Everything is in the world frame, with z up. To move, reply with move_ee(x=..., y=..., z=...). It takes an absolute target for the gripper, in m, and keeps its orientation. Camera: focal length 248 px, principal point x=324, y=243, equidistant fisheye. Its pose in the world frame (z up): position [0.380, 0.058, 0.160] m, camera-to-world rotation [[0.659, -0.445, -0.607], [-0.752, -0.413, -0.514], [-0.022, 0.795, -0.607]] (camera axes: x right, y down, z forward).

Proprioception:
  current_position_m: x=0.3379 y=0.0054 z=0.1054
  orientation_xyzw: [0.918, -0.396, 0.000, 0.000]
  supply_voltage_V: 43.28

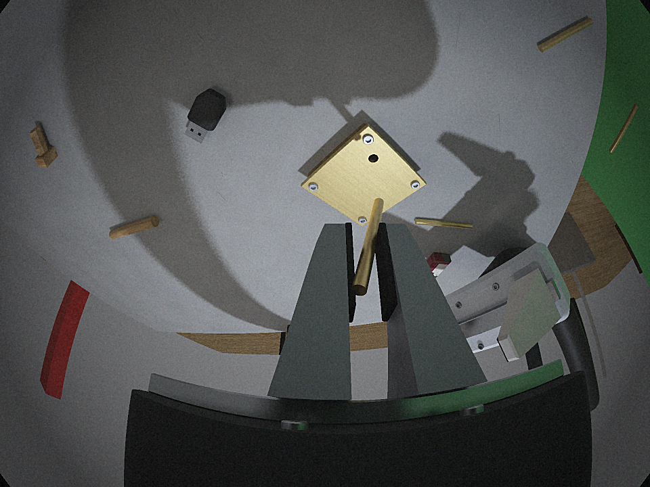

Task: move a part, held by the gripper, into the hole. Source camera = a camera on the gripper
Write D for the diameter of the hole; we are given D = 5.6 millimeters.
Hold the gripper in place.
move_ee(x=0.3379, y=0.0054, z=0.1054)

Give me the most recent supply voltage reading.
43.28 V
